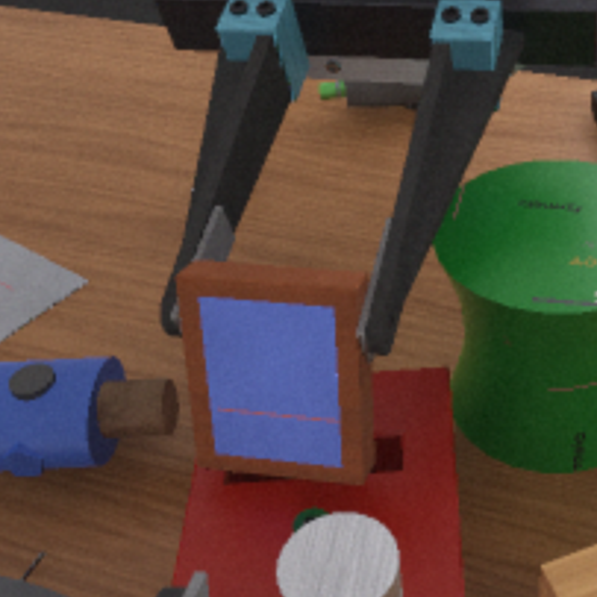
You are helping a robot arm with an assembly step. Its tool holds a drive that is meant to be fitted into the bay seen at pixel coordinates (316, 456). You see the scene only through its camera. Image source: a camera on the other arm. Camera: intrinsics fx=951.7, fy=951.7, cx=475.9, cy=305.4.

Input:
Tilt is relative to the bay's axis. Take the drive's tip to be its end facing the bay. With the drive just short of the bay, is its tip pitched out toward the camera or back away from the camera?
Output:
Out toward the camera

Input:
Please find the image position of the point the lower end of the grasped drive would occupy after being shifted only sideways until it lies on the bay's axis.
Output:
x=314, y=445

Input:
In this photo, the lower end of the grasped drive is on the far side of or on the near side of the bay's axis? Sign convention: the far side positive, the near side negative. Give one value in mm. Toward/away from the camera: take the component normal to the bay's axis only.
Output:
-4.7

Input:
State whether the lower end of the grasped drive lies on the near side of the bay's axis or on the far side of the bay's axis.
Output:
near side

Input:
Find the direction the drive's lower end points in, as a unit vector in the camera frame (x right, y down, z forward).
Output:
[-0.01, 0.92, 0.39]

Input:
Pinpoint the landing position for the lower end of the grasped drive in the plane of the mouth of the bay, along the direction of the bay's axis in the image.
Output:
x=289, y=477

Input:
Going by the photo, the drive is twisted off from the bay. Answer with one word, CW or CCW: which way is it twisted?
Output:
CW

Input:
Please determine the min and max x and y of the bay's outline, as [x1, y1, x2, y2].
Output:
[228, 432, 402, 480]

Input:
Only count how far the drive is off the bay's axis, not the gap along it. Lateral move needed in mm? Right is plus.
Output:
7.7 mm

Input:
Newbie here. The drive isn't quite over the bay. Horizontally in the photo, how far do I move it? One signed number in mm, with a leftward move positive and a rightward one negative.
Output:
-7.7 mm

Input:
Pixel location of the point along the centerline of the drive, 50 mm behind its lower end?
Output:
x=272, y=278

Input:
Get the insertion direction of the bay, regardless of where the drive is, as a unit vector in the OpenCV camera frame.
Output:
[0.03, 0.75, 0.66]

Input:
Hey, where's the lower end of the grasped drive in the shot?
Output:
x=287, y=466

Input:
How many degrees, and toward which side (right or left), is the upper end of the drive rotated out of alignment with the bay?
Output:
8° to the right
